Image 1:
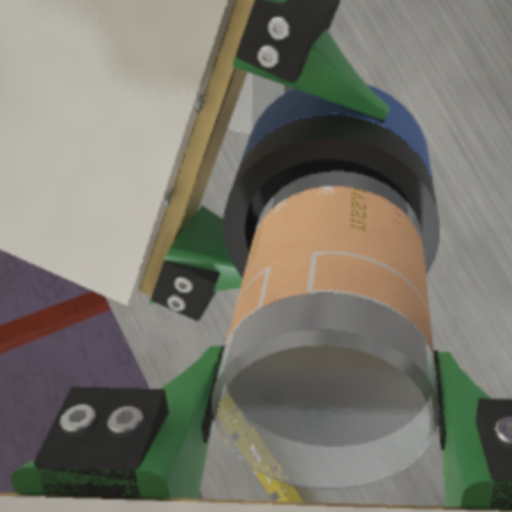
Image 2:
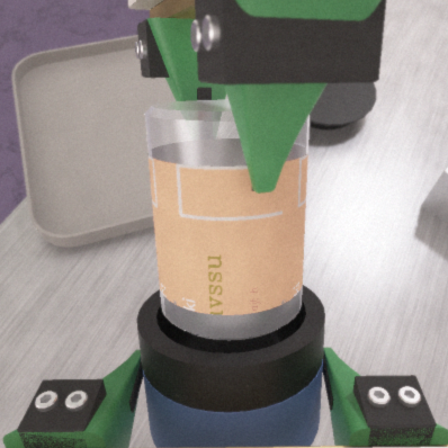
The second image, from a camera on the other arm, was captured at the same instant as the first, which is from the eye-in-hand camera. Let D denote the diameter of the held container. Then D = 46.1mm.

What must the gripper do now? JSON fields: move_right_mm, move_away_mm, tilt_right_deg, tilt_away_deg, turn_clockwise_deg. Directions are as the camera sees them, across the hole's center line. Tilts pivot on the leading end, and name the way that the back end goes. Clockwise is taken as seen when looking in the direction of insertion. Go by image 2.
{"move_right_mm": -0.2, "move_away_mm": -2.5, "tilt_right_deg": -1, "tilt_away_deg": 0, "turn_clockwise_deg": 0}
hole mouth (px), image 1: (331, 235)
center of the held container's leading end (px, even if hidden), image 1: (339, 239)
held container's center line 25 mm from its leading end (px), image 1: (334, 297)
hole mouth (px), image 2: (231, 308)
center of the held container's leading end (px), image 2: (232, 304)
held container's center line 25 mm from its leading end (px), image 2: (230, 233)
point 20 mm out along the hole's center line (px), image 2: (229, 252)
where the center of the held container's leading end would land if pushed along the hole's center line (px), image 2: (232, 305)
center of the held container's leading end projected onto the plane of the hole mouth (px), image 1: (339, 238)
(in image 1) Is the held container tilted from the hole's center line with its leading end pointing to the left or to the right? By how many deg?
0.3° right
